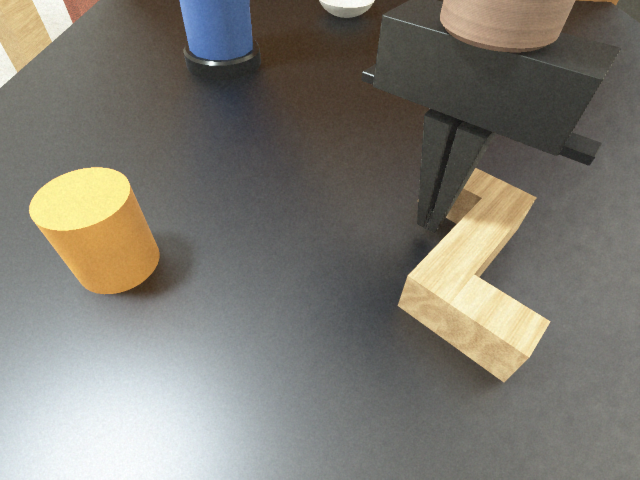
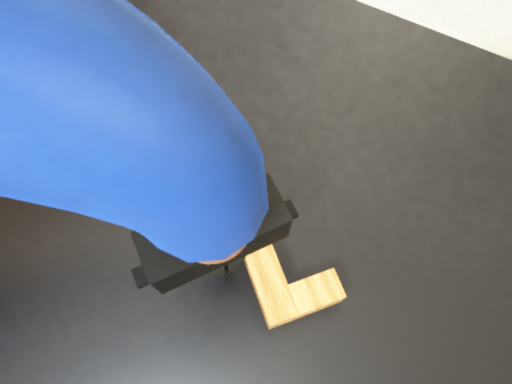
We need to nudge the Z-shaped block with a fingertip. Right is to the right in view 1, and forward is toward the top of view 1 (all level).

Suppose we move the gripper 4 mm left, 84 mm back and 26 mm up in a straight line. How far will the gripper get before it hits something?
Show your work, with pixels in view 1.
Path of the gripper's tip: (428, 225) to (459, 303)
Height above the table: 10 mm to 36 mm
After 19 mm, a finger hits the Z-shaped block at (448, 233).
Answer: About 19 mm
